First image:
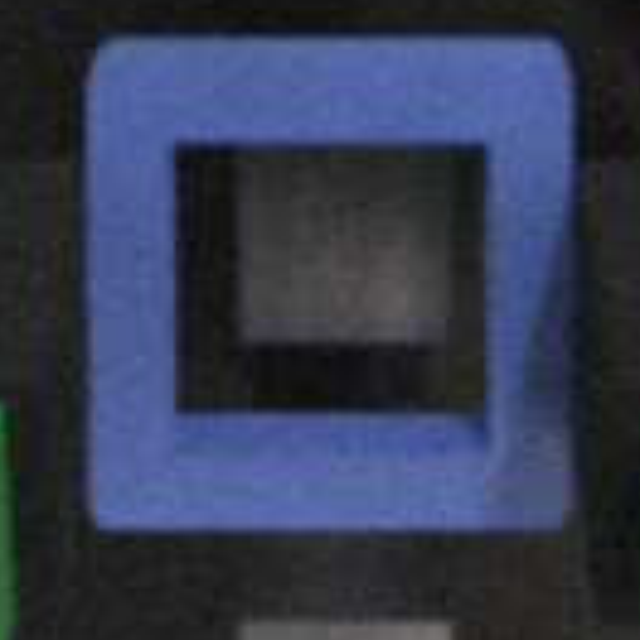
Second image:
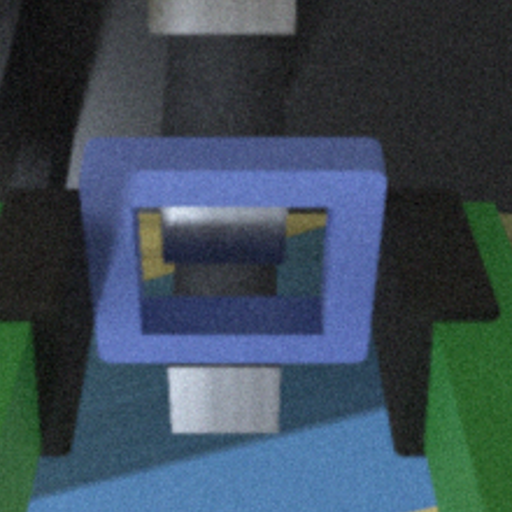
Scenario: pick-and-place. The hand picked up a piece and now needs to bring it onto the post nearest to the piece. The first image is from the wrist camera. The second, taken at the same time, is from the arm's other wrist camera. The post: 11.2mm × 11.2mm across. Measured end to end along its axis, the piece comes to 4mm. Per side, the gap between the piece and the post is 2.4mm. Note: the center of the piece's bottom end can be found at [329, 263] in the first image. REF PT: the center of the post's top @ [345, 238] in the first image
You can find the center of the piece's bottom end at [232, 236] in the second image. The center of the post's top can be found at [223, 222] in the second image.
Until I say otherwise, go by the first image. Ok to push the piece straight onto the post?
Yes. It's lined up and straight, so slide it straight on.
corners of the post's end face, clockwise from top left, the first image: [238, 135], [452, 135], [451, 341], [239, 341]
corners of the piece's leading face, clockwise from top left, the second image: [83, 134], [382, 134], [361, 324], [103, 324]
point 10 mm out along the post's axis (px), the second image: [222, 314]
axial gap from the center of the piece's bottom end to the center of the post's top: 2.1 mm
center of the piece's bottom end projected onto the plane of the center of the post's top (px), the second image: [232, 218]
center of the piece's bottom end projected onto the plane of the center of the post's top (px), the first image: [329, 246]
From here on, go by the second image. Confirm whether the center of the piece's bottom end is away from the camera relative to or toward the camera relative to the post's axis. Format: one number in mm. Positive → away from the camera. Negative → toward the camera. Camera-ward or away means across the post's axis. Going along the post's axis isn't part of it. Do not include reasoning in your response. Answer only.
-0.4
